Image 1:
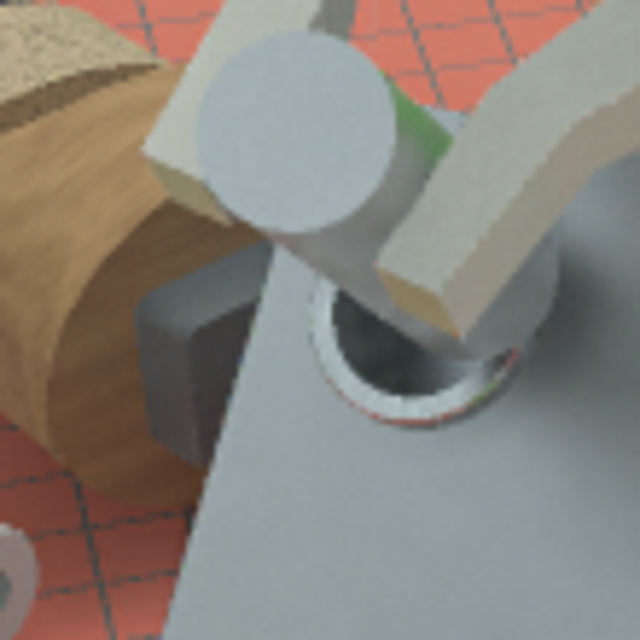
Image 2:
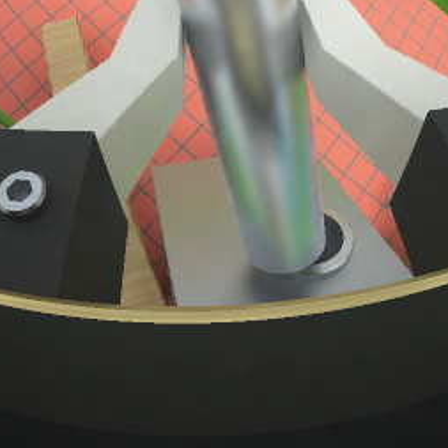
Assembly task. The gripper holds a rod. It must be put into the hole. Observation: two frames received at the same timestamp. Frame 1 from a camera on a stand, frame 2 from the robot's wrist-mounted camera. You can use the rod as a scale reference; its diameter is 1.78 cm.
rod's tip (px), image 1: (471,273)
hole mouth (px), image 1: (418,307)
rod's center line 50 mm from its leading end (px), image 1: (346,172)
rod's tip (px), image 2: (284,242)
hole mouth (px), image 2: (304,235)
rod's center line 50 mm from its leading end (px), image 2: (243,29)
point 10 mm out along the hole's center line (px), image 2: (307,206)
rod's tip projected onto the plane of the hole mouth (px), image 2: (283,254)
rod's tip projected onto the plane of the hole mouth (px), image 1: (487,284)
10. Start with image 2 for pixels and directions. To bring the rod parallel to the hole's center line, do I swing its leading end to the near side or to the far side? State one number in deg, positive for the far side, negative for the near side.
-3
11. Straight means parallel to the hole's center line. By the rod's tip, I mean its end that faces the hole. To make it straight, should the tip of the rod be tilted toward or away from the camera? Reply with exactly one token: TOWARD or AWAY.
TOWARD
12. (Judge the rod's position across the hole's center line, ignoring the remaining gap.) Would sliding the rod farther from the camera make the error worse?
No
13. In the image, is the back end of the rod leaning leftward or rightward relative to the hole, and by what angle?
Leftward, 9°
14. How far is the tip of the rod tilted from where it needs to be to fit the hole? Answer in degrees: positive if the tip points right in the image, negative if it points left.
+9°
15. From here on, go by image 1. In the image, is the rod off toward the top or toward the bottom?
Top
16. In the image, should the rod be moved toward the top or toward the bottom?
Bottom
